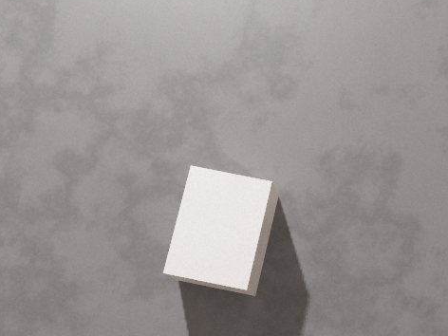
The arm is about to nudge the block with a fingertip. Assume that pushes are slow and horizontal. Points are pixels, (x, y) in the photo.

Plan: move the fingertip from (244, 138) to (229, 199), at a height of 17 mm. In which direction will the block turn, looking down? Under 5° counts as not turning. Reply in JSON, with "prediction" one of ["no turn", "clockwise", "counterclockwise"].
{"prediction": "no turn"}
